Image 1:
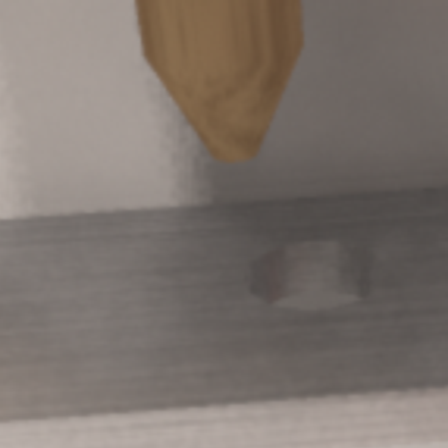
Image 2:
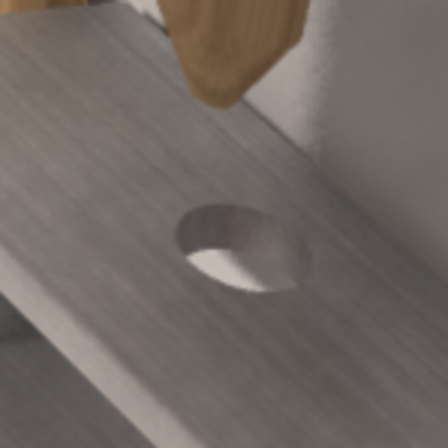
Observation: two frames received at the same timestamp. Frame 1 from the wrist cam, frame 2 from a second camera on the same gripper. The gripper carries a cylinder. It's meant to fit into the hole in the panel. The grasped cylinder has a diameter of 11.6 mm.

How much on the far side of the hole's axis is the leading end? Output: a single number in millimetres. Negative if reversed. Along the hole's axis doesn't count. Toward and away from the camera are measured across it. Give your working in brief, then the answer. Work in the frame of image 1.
Image 1: leading end at (234, 155), hole at (314, 273)
Image 2: leading end at (211, 96), hole at (246, 246)
Let g be the gap along the axis, d the offset away from image 1's camera, and s the offset to the right in image 1
s ≈ -5.5 mm
In image 1 it looks 8.6 mm out along the axis: 0.9 g + 0.44 d + 0.01 s = 8.6
In image 2 it looks -4.2 mm across the axis (right is positive): 0.7 d + 0.71 s = -4.2
Solving: g = 9.8 mm, d = -0.4 mm
Final answer: -0.4
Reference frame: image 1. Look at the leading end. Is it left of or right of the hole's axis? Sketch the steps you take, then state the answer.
Leading end at (234, 155), hole at (314, 273)
Gap along the axis ≈ 9.9 mm
Pushed straight in, it lands at (249, 281)
Its miss has a component of 65.1 px left
Scale that way ≈ 11.8 px/mm
Offset = 65.1 / 11.8 = 5.5 mm
Final answer: left
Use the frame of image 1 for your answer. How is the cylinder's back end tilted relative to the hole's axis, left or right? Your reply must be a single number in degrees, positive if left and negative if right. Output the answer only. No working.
-1
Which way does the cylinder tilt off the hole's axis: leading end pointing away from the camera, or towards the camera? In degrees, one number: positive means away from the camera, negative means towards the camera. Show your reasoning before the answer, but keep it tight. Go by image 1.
If it were straight, the cylinder would be seen about 69° from end-on
It's seen about 74° from end-on
Its back end leans 74 - 69 = 5° away from the camera, so its leading end points towards the camera
Final answer: -5
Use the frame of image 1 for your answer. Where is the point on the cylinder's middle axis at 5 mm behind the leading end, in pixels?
(226, 79)
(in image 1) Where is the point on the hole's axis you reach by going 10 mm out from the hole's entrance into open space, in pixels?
(305, 146)
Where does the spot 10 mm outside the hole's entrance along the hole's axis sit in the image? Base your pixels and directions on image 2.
(261, 135)
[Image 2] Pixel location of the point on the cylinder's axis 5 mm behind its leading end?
(222, 30)
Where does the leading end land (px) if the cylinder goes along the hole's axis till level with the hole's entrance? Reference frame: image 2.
(201, 209)
